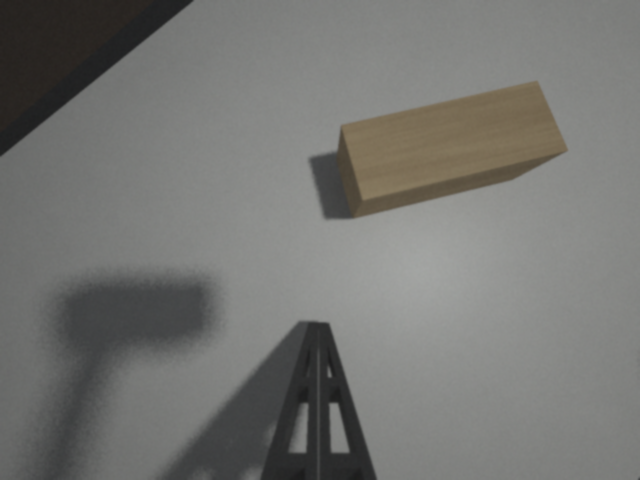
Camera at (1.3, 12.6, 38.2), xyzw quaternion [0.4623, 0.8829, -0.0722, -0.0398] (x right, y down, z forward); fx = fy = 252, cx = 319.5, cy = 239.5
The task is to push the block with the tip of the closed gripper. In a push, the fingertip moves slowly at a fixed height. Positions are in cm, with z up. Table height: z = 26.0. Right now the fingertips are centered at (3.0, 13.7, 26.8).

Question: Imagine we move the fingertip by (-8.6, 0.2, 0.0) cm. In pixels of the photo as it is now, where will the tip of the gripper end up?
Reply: (423, 178)

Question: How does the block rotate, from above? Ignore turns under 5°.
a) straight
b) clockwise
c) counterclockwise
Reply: b

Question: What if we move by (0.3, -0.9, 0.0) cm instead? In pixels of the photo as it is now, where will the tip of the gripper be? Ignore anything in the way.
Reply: (298, 323)
